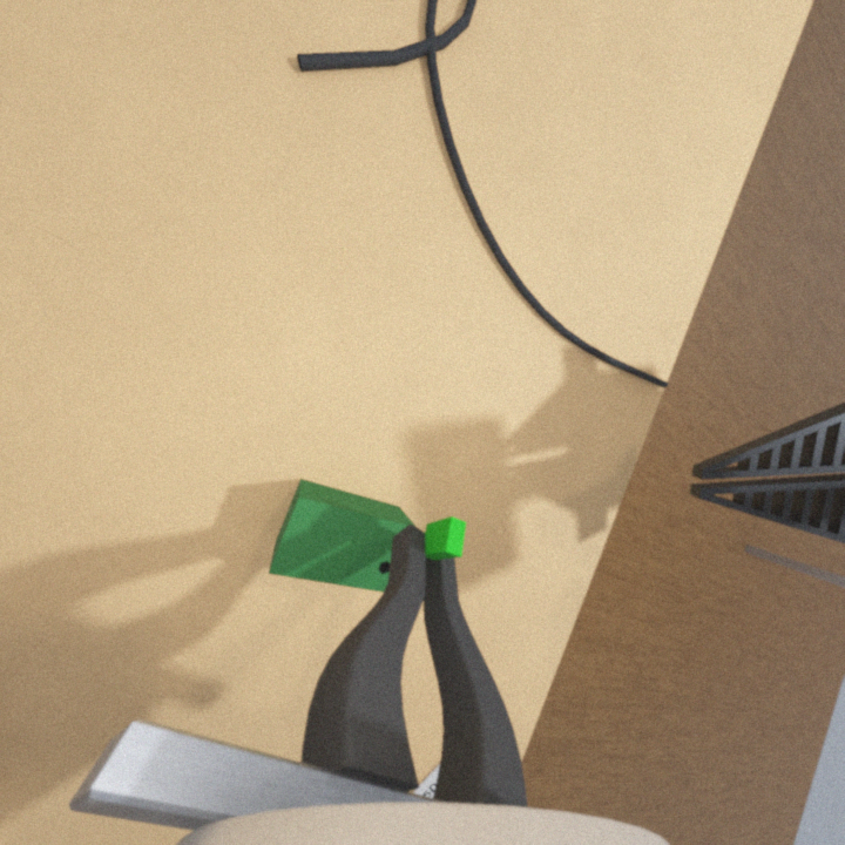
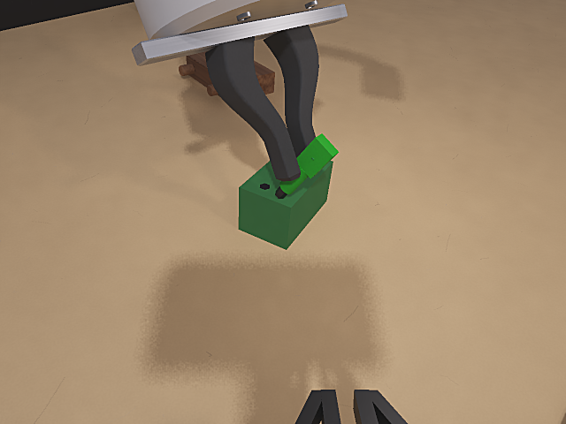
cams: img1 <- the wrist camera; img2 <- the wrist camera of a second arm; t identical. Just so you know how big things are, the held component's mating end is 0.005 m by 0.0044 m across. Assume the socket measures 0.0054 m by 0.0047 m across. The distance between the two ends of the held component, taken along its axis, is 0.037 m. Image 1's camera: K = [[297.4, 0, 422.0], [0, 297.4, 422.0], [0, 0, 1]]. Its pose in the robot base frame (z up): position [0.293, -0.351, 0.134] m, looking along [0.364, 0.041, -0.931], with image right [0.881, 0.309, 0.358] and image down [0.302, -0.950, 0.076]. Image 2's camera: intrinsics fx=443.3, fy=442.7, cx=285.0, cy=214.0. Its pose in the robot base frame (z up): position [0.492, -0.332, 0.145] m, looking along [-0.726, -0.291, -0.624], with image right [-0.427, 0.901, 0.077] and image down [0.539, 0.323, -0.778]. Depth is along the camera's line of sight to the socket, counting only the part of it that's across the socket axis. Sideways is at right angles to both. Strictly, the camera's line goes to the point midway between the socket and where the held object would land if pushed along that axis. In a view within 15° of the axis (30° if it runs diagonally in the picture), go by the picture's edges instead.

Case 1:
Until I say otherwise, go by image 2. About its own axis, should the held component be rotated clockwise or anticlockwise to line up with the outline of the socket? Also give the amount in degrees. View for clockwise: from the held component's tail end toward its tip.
5° anticlockwise

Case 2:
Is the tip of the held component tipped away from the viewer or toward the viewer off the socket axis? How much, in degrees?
14° away

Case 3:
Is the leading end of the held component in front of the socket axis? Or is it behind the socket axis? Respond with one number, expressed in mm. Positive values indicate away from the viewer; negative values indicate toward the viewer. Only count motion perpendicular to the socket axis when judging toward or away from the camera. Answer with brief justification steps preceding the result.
Image 2: tip at (279, 194), socket at (264, 186)
Image 1: tip at (403, 547), socket at (384, 567)
Let g be the gap along the axis, d the offset away from image 2's camera, and s the offset to the right in image 2
s ≈ 6.9 mm
In image 2 it looks -3.4 mm out along the axis: 0.82 g + 0.58 d - 0.01 s = -3.4
In image 1 it looks 9.3 mm across the axis (right is positive): -0.96 d + 0.29 s = 9.3
Solving: g = 1.3 mm, d = -7.6 mm
Final answer: -7.6

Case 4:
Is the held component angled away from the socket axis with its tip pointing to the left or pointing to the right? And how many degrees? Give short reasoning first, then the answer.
Tip at (279, 194)
30 mm back along its center line: (317, 155)
If it were straight, that would be at (284, 135)
The difference has a component of 33.8 px to the right
At about 2.46 px/mm, that's 33.8 / 2.46 = 13.7 mm
Its tail end leans asin(13.7 / 30) = 27° that way, so its tip points to the left
Final answer: 27° left
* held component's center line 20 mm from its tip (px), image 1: (428, 542)
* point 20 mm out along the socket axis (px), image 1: (399, 600)
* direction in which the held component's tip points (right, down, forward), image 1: [-0.47, 0.41, 0.78]
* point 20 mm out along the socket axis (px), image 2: (267, 149)
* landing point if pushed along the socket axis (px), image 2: (279, 197)
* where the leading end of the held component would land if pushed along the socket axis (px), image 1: (402, 545)

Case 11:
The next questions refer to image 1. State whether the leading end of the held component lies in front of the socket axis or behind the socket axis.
in front

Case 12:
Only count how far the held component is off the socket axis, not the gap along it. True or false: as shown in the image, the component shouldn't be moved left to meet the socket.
False

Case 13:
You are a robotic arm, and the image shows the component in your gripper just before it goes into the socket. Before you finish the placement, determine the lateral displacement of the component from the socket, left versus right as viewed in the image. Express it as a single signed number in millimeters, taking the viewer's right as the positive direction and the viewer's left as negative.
+9.6 mm

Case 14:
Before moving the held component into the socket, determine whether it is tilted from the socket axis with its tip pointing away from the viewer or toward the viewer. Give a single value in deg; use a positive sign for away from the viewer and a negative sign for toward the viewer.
22

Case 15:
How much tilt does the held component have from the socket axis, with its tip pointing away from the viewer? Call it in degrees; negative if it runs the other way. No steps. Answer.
22
